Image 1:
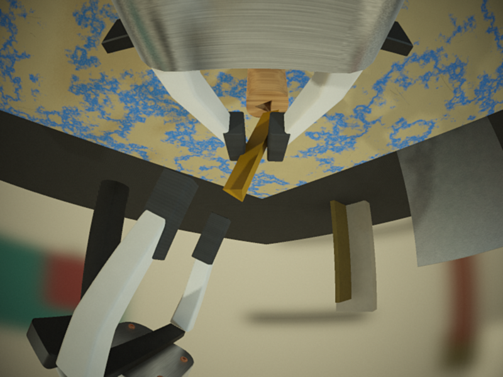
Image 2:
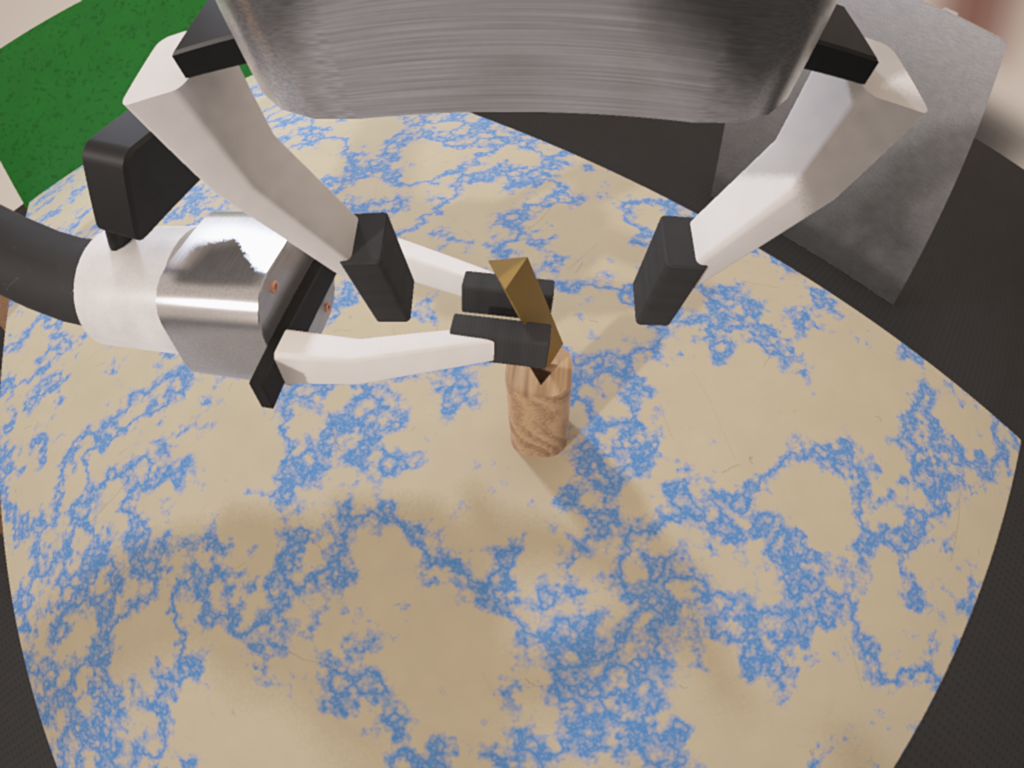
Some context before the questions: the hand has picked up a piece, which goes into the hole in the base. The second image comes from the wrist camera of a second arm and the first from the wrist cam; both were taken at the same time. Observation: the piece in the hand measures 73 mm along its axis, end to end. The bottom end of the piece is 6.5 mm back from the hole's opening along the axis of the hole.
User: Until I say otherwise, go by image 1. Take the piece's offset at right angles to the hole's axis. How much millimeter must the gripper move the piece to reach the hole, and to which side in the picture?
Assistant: 5.3 mm to the left

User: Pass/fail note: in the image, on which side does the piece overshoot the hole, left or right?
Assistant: Right

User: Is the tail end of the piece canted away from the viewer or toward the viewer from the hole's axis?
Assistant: Toward

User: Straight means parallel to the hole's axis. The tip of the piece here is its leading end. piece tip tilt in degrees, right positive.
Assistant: 18

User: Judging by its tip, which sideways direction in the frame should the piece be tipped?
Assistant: Left

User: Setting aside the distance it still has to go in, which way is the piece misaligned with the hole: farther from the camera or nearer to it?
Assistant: Farther
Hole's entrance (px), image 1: (265, 106)
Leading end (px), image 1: (273, 115)
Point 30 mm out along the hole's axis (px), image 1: (266, 138)
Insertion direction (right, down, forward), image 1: [0.02, -0.93, 0.38]
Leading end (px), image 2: (548, 352)
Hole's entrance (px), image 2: (542, 370)
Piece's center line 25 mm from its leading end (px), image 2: (536, 329)
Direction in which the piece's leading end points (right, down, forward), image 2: [0.25, 0.33, 0.91]
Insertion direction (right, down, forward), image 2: [0.05, 0.61, 0.79]
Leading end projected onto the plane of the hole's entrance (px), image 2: (548, 361)
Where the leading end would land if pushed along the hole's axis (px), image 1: (272, 108)
